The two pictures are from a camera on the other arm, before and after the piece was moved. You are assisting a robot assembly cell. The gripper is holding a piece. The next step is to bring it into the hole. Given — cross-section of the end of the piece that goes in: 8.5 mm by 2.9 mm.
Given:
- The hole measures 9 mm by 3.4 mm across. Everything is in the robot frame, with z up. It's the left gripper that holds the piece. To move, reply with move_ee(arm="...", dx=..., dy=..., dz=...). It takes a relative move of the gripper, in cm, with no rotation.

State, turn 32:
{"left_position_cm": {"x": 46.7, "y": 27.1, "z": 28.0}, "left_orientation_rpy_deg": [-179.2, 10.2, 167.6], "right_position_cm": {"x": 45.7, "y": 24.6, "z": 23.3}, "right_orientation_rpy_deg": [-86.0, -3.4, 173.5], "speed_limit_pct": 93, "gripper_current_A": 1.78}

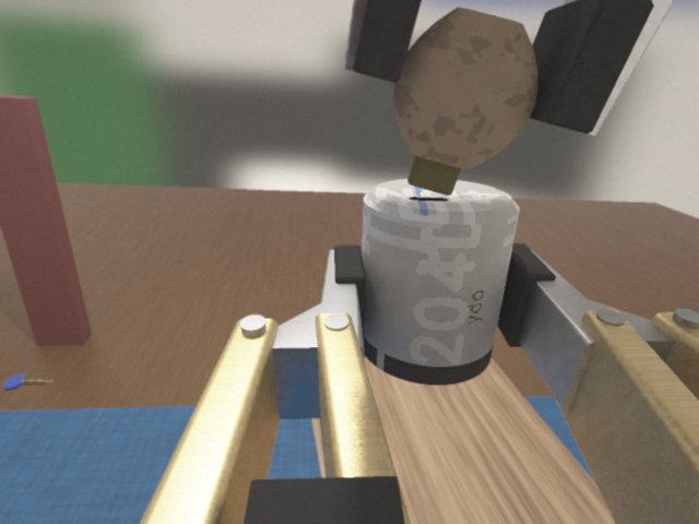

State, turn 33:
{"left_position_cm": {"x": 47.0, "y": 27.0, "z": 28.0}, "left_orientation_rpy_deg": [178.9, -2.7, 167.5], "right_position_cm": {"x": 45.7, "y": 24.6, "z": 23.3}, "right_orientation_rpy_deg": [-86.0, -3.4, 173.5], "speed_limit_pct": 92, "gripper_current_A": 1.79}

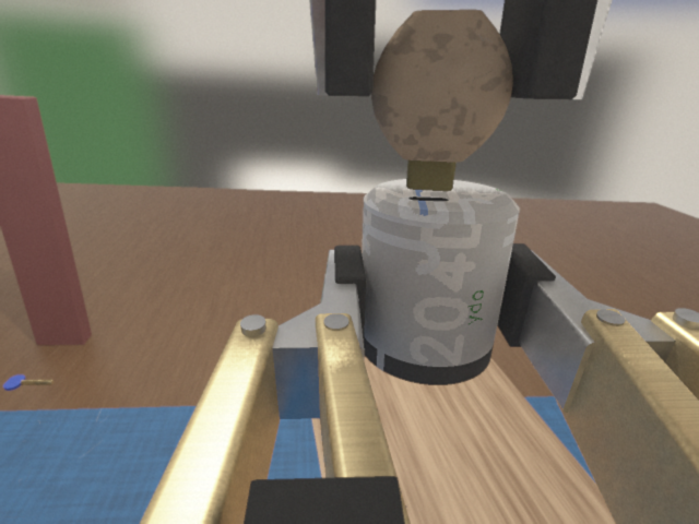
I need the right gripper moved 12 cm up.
move_ee(arm="right", dx=0.0, dy=0.0, dz=12.0)
